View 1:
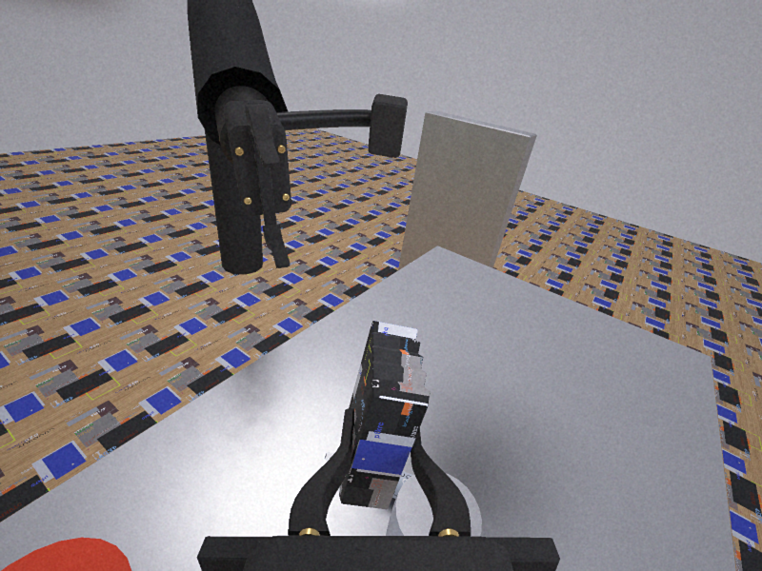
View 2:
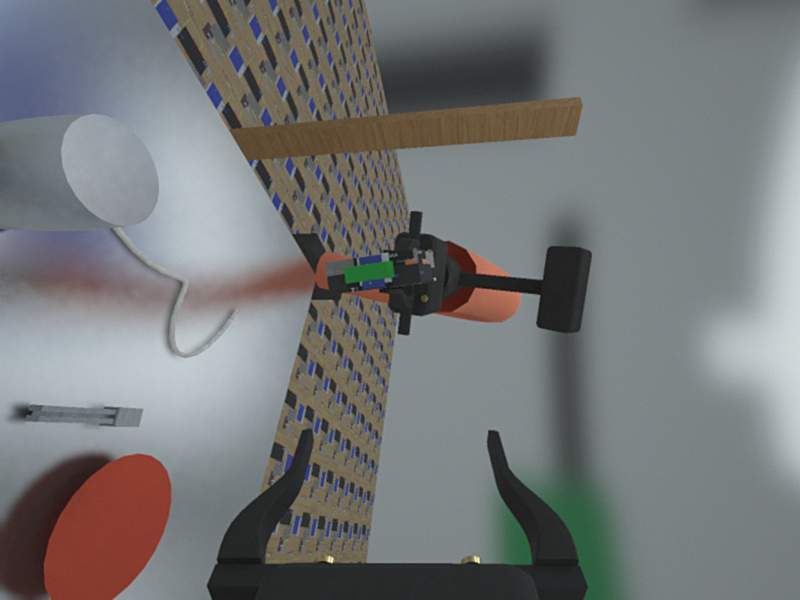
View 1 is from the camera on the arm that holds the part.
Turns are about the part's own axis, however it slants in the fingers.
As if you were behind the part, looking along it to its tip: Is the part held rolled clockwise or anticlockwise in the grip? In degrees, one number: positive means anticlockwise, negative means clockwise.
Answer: -13

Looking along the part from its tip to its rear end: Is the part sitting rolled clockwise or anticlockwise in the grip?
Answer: Anticlockwise

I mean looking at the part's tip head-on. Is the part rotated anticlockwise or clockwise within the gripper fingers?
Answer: Anticlockwise

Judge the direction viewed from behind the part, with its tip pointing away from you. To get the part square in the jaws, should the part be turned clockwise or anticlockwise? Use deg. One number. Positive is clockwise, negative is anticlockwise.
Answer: -13
